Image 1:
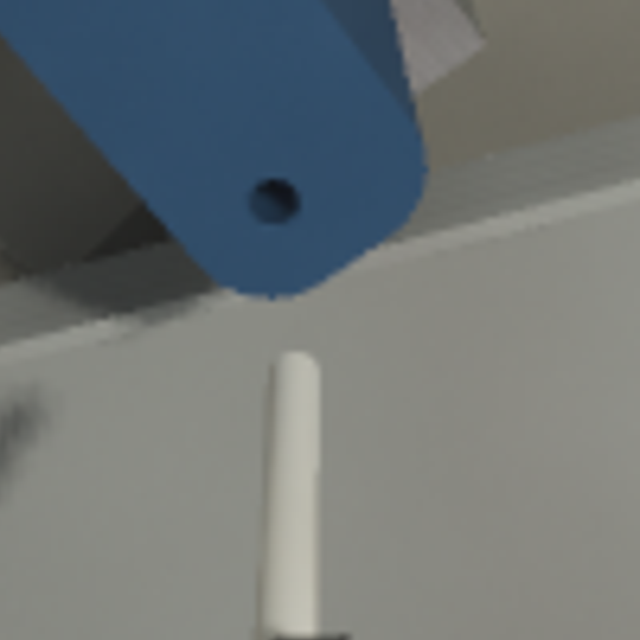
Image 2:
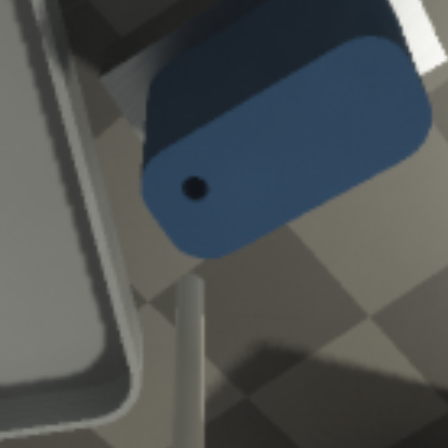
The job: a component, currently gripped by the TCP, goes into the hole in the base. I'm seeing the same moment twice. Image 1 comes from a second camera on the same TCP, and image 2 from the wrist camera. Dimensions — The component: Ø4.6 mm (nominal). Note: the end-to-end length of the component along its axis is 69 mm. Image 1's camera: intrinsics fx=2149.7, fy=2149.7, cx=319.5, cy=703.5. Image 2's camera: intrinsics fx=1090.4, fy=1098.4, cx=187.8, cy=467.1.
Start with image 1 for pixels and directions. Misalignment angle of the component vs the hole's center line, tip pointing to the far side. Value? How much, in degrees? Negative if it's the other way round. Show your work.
If it were straight, the component would be seen about 29° from end-on
It's seen about 30° from end-on
Its rear end leans 30 - 29 = 1° to the far side, so its tip points to the near side
So: -1
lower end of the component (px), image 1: [293, 375]
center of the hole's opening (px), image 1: [273, 204]
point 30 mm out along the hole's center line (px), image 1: [287, 350]
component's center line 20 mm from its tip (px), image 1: [289, 500]
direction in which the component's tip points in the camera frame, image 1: [0.01, -0.62, 0.78]
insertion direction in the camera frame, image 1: [-0.06, -0.61, 0.79]
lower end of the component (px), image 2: [190, 285]
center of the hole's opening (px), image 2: [194, 189]
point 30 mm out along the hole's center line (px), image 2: [194, 273]
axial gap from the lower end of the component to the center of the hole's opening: 33.1 mm
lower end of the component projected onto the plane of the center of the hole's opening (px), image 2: [190, 191]
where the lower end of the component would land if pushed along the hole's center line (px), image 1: [278, 211]
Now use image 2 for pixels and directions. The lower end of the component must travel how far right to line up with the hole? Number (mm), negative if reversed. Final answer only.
+0.7
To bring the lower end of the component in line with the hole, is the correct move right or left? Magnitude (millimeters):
right, 0.7 mm
